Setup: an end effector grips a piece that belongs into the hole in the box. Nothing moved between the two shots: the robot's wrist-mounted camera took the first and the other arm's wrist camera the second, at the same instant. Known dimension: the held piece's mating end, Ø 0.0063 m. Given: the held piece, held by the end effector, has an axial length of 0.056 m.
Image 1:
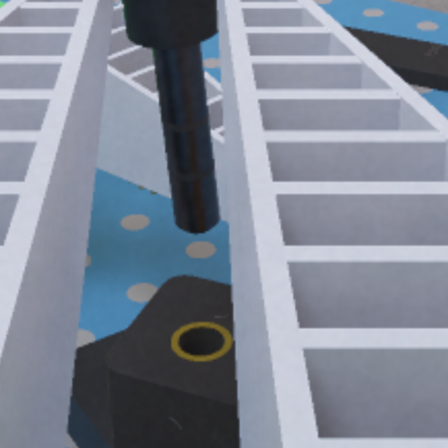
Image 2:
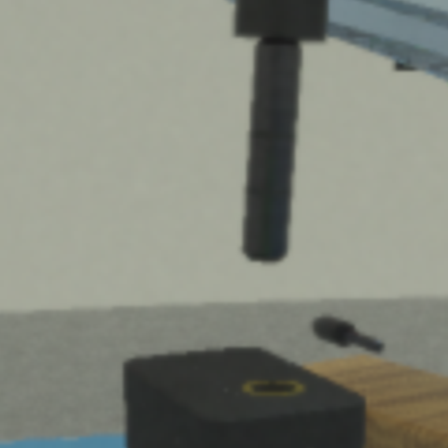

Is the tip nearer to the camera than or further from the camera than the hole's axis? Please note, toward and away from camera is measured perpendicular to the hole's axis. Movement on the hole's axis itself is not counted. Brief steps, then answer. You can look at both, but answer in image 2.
Image 2: tip at (264, 260), hole at (273, 387)
Image 1: tip at (198, 224), hole at (201, 341)
Let g be the gap along the axis, d the offset away from image 2's camera, and s the offset to the right in image 2
s ≈ -1.3 mm
In image 2 it looks 17.3 mm out along the axis: 0.97 g + 0.25 d = 17.3
In image 1 it looks 15.4 mm out along the axis: 0.8 g - 0.47 d - 0.38 s = 15.4
Solving: g = 18.1 mm, d = -0.9 mm
Answer: nearer

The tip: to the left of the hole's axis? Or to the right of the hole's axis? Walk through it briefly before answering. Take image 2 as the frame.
Tip at (264, 260), hole at (273, 387)
Gap along the axis ≈ 18.1 mm
Pushed straight in, it lands at (264, 389)
Its miss has a component of 9.1 px to the left
Scale that way ≈ 7.16 px/mm
Offset = 9.1 / 7.16 = 1.3 mm
Answer: left

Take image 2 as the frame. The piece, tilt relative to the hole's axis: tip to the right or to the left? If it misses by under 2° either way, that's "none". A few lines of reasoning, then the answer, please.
Tip at (264, 260)
30 mm back along its center line: (279, 38)
If it were straight, that would be at (264, 38)
The difference has a component of 15.3 px to the right
At about 7.59 px/mm, that's 15.3 / 7.59 = 2.0 mm
Its upper end leans asin(2.0 / 30) = 4° that way, so its tip points to the left
Answer: left

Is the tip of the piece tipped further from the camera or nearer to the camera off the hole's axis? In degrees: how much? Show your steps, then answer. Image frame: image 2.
If it were straight, the piece would be seen about 82° from end-on
It's seen about 82° from end-on
Its upper end leans 82 - 82 = 0°
Answer: 0°
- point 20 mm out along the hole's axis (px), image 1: (195, 219)
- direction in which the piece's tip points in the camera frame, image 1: [0.11, 0.92, 0.37]
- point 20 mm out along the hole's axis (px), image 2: (273, 245)
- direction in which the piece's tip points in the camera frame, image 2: [-0.07, 0.95, 0.32]
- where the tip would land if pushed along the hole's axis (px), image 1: (203, 334)
